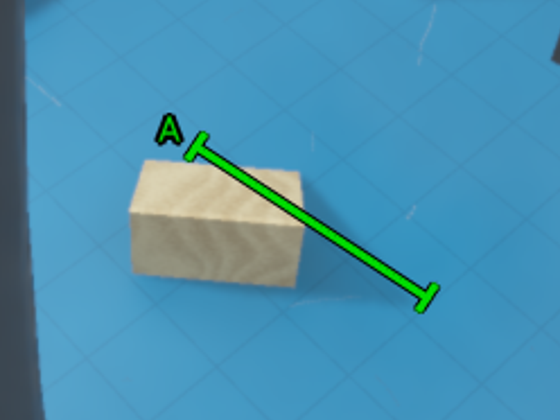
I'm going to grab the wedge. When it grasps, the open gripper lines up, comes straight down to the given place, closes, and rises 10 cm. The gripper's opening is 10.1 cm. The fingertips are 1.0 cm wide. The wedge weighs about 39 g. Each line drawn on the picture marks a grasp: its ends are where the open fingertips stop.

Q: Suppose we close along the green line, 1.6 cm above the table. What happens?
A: It slips out of the fingers as they lift.
